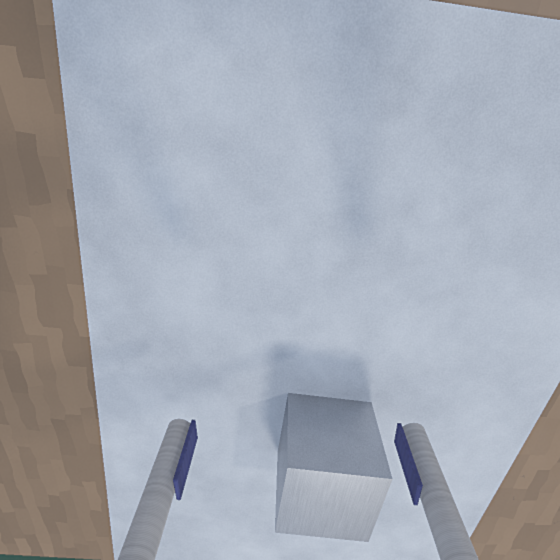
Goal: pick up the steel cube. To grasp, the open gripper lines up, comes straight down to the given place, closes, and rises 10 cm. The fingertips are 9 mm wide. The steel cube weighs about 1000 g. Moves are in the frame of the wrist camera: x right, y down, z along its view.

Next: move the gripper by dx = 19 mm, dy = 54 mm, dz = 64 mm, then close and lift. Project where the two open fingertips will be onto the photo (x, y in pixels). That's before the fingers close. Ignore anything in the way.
(259, 480) and (394, 483)

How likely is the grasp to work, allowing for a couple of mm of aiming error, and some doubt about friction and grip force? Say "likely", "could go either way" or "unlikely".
likely
